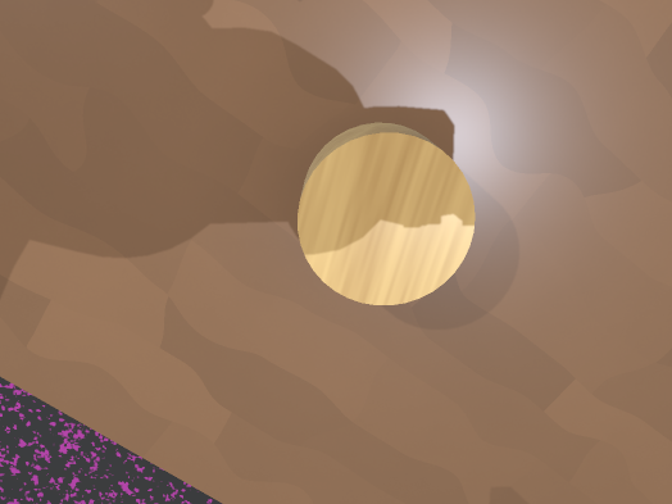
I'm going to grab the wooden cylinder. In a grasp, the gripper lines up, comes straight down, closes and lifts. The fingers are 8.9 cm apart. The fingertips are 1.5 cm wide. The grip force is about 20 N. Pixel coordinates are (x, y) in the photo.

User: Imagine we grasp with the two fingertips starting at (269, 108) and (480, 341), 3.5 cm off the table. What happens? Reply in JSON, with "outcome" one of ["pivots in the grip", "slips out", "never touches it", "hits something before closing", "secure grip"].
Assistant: {"outcome": "never touches it"}
